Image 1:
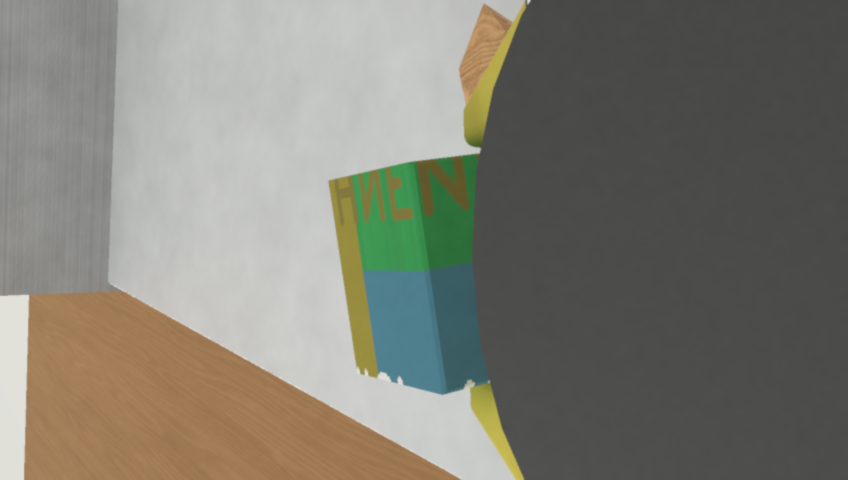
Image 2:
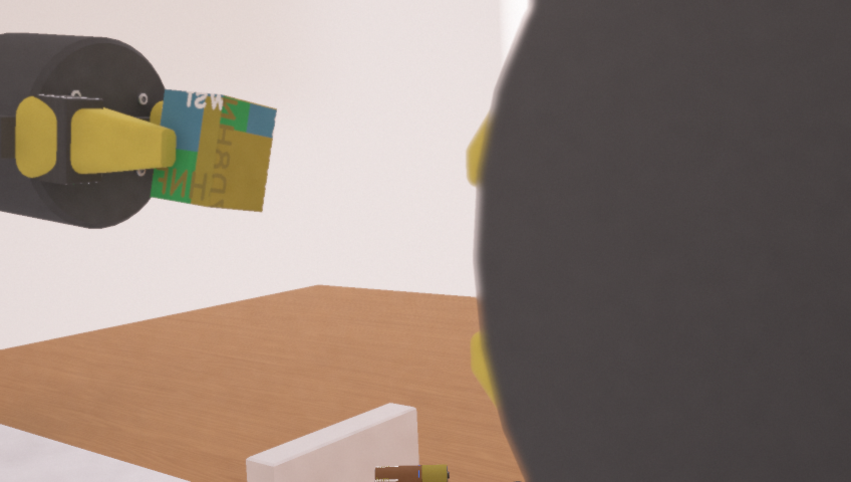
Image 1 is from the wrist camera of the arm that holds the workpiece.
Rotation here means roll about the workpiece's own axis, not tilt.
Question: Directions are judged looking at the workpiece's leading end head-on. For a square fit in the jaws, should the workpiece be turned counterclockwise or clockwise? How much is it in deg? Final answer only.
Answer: Counterclockwise, 8°
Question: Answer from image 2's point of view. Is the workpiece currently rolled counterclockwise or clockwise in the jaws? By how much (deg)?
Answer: Clockwise, 8°
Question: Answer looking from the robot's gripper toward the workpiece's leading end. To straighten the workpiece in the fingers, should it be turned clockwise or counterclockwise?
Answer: Clockwise
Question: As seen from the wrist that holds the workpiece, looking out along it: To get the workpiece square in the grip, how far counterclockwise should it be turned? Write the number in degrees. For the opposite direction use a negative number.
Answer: -8
